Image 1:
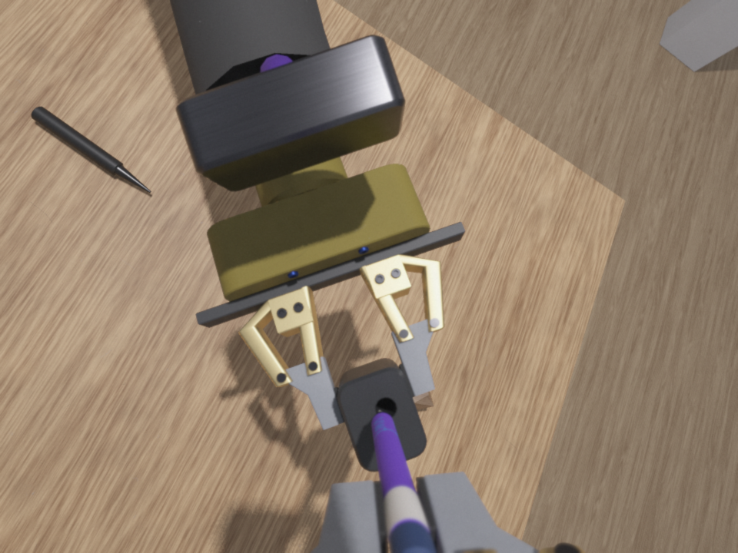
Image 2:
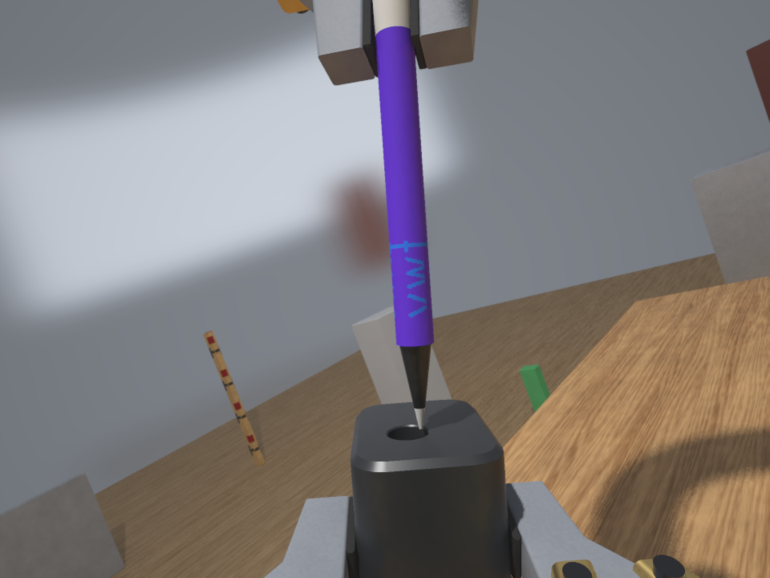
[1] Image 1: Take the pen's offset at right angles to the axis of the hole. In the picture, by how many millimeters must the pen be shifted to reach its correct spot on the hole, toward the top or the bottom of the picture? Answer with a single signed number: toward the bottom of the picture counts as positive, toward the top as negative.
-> -0.9 mm
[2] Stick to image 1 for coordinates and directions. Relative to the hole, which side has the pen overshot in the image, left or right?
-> Left
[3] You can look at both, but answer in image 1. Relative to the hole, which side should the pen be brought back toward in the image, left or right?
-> Right
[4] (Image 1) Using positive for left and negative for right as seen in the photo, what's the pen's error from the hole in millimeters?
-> +2.7 mm
